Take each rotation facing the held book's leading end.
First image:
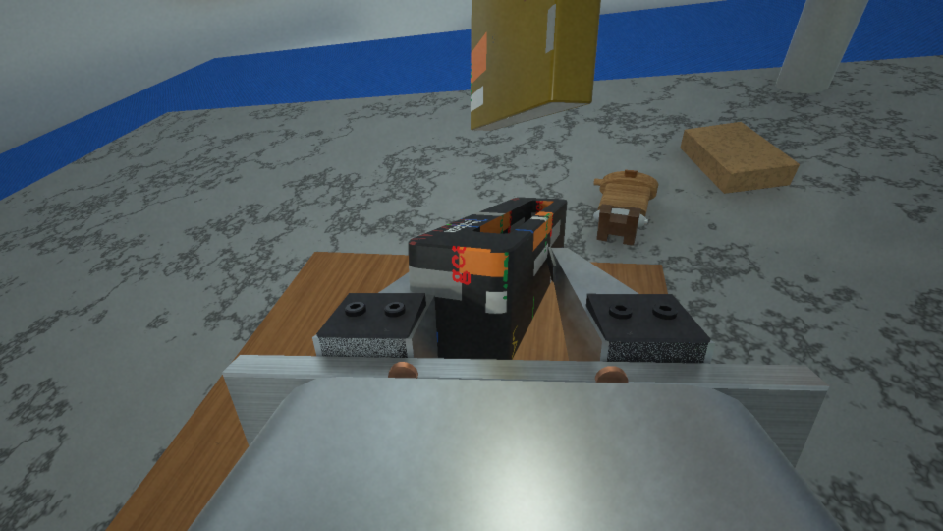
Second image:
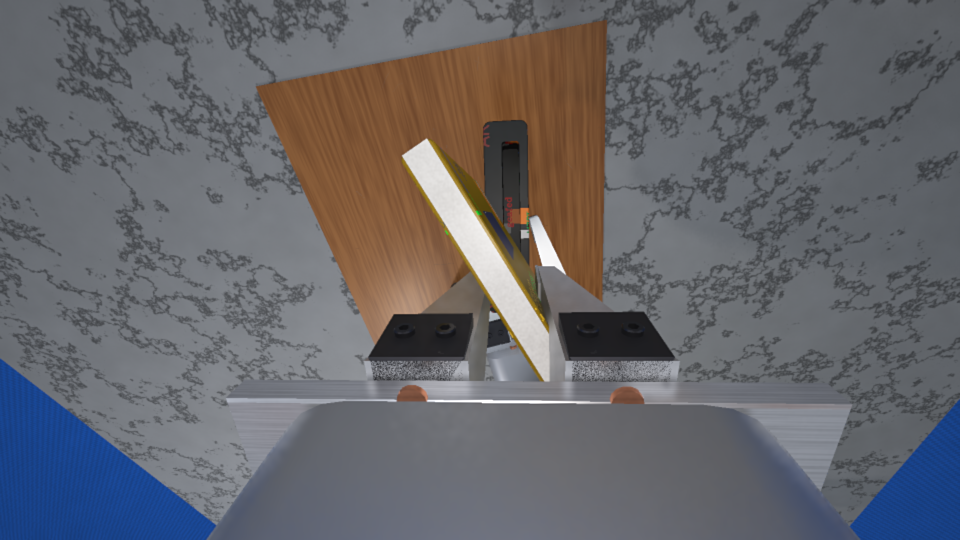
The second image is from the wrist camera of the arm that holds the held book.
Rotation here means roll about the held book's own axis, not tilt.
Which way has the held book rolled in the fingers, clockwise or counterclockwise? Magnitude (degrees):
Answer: 30 degrees clockwise
